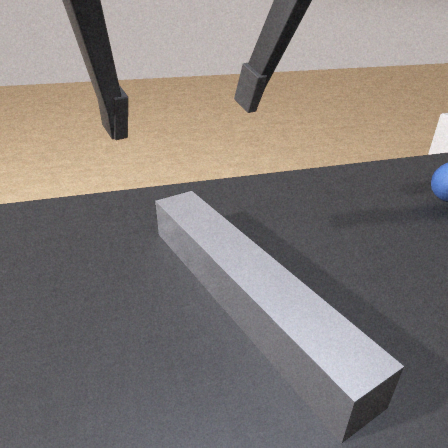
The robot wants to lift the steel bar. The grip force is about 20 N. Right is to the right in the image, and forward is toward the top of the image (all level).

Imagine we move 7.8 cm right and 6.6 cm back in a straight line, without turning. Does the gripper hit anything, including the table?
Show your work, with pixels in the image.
Path of the gripper's tip: [186, 116] to [341, 159]
Height above the table: 10.1 cm to 10.1 cm
Nothing is in the way.
Answer: No
